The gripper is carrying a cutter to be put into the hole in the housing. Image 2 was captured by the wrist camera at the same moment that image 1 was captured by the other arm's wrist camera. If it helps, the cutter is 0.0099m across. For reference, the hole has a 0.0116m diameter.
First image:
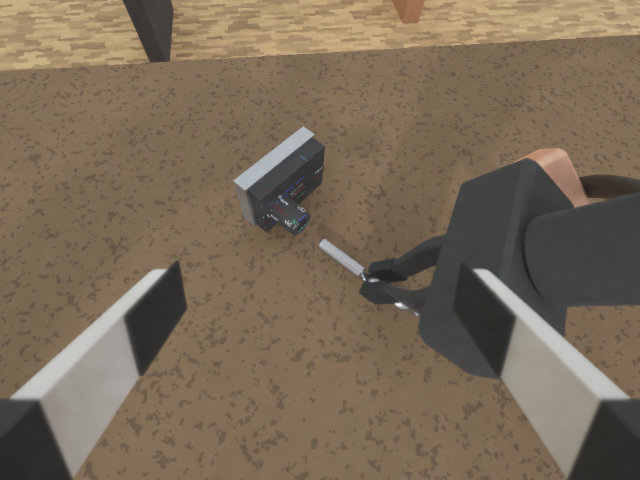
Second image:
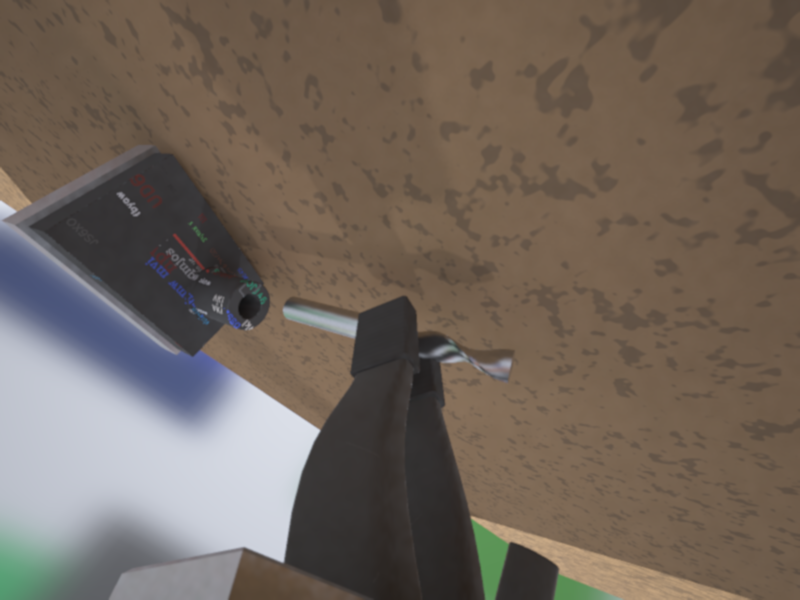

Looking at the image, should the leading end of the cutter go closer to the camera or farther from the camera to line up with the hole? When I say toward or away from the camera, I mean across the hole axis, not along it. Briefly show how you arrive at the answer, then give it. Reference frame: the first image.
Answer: The first image: leading end at (320, 242), hole at (302, 224)
The second image: leading end at (290, 307), hole at (250, 306)
Let g be the gap along the axis, d the offset away from the first image's camera, and s the offset downward in the first image
s ≈ 1.9 mm
In the first image it looks 20.7 mm out along the axis: 0.94 g + 0.34 d = 20.7
In the second image it looks -5.0 mm across the axis (down is positive): -1.0 d + 0.06 s = -5.0
Solving: g = 20.2 mm, d = 5.1 mm
Final answer: closer
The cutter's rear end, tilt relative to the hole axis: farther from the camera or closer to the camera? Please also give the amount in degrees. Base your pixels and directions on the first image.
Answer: farther, 2°
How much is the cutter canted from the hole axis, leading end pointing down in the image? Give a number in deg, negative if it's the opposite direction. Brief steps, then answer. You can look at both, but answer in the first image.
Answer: Leading end at (320, 242)
50 mm back along its center line: (371, 280)
If it were straight, that would be at (369, 282)
The difference has a component of 2.7 px up in the image
At about 1.31 px/mm, that's 2.7 / 1.31 = 2.1 mm
Its rear end leans asin(2.1 / 50) = 2° that way, so its leading end points down in the image
Final answer: 2
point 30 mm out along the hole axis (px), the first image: (330, 247)
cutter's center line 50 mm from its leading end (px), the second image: (391, 334)
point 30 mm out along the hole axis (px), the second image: (300, 323)
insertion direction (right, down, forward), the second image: [-0.86, -0.22, 0.45]
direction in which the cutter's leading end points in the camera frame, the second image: [-0.86, -0.18, 0.48]
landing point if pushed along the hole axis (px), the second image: (258, 297)
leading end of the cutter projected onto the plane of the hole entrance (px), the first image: (302, 228)
